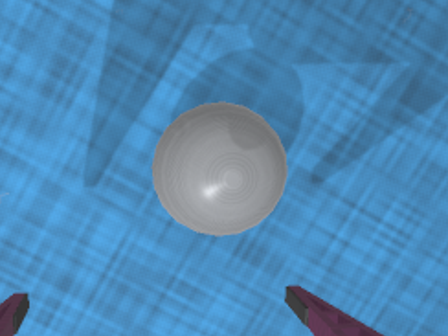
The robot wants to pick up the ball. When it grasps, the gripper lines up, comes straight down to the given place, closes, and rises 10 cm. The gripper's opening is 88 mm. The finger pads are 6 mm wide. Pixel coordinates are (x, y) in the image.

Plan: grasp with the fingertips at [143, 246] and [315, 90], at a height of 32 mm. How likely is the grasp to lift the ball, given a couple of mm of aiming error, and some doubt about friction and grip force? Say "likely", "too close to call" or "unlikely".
likely
